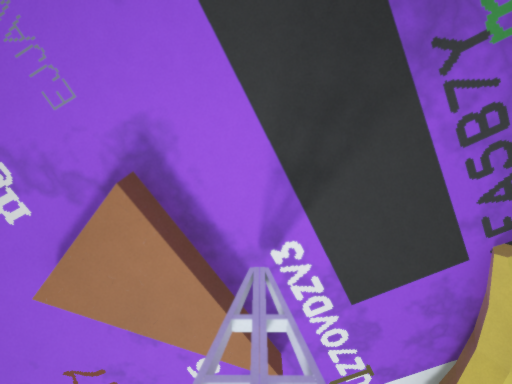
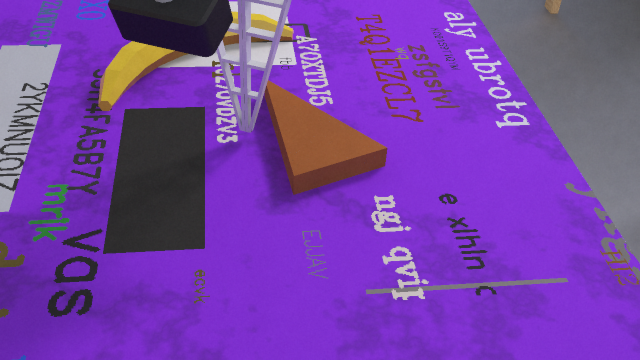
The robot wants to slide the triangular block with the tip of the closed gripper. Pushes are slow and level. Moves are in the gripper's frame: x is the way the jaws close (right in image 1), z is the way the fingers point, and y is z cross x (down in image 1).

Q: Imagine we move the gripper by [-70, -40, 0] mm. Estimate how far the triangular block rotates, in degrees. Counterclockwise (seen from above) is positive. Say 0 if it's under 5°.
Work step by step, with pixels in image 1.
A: The push goes from [259, 271] to [67, 180].
In image 1, it goes mostly left.
The center of mass is at [156, 285].
The push's line passes above the center of mass.
Pushing left, above the center of mass, turns it counterclockwise.
Answer: 18
